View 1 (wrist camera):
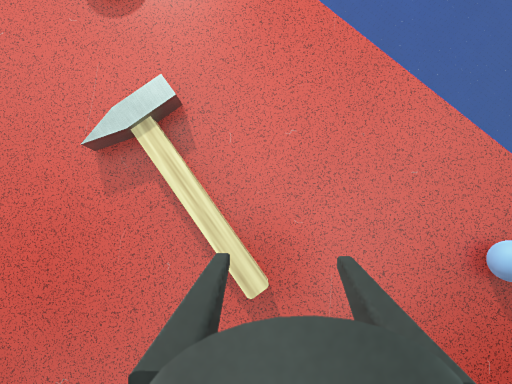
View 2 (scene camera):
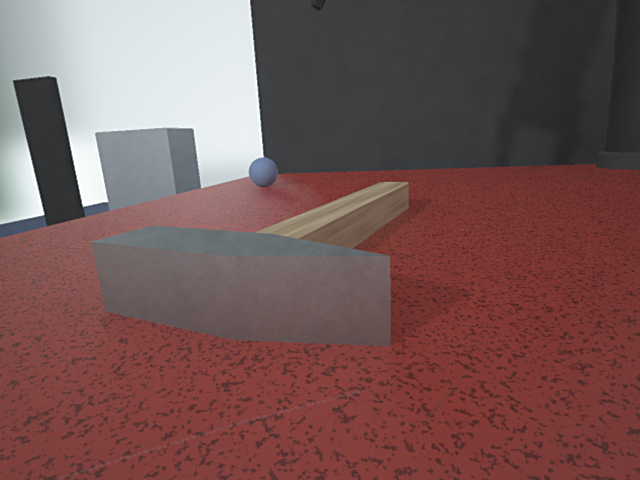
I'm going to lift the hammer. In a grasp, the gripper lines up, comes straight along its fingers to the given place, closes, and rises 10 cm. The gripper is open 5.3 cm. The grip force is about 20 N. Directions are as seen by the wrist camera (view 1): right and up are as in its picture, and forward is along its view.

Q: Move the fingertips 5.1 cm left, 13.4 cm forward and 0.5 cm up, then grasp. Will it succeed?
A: No.
